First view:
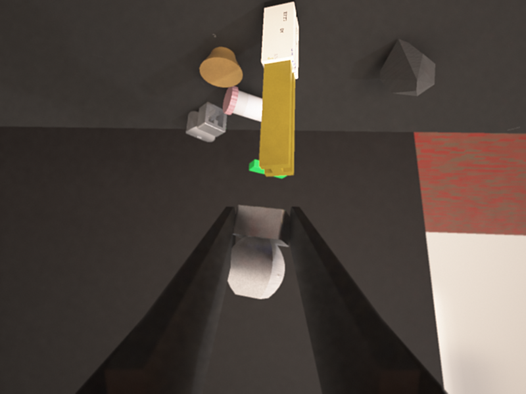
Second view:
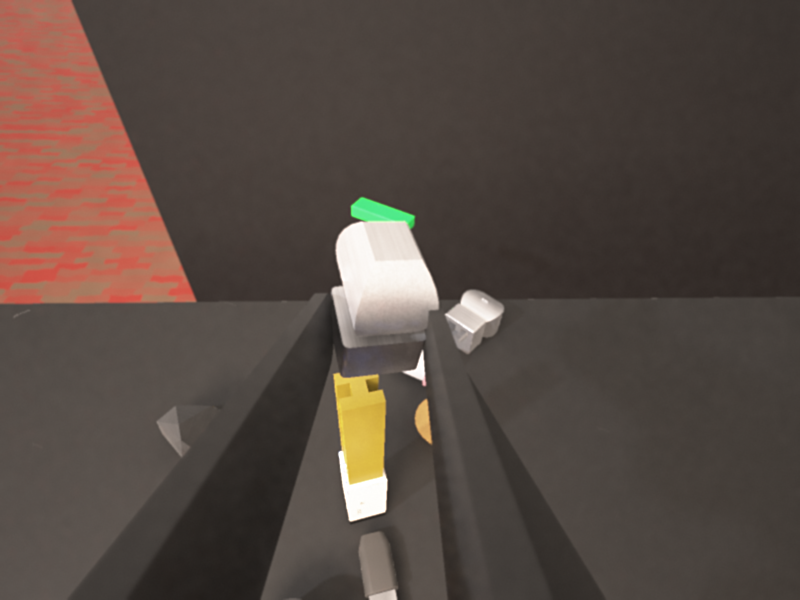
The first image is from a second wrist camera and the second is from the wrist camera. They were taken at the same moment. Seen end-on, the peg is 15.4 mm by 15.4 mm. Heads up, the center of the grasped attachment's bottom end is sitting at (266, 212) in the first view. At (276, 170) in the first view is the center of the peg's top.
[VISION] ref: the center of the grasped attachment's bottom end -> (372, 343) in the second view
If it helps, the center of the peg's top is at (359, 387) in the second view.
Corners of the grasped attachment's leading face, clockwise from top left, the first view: (236, 204), (285, 209), (293, 220), (250, 215)
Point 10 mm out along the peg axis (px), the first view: (276, 188)
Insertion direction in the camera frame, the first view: [0.05, -0.96, 0.29]
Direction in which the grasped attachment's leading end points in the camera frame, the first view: [0.16, -0.95, 0.26]
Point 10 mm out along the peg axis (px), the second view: (358, 371)
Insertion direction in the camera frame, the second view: [-0.04, 0.70, 0.72]
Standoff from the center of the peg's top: 23.0 mm
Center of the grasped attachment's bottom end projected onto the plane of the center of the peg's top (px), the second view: (372, 384)
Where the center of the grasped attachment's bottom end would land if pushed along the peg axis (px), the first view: (268, 171)
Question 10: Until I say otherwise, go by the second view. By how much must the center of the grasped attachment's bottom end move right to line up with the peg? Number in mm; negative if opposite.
-4.7
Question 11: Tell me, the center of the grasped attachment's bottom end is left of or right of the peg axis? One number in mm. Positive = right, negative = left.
4.7
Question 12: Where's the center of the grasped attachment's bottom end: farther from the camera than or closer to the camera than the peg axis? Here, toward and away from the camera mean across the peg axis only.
Farther
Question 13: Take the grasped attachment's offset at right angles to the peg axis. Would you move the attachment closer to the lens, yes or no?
Yes
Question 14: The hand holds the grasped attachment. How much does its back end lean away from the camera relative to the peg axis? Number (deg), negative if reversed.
1.3
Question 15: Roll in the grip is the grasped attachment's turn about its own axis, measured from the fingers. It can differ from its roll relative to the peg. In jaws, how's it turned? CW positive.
-14.6°
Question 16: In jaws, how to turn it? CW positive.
+14.6°
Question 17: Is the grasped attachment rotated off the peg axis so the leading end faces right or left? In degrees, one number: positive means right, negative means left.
-6.8
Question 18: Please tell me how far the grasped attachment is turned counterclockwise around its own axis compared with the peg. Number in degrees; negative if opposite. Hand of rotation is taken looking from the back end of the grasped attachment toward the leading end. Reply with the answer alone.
-1.1
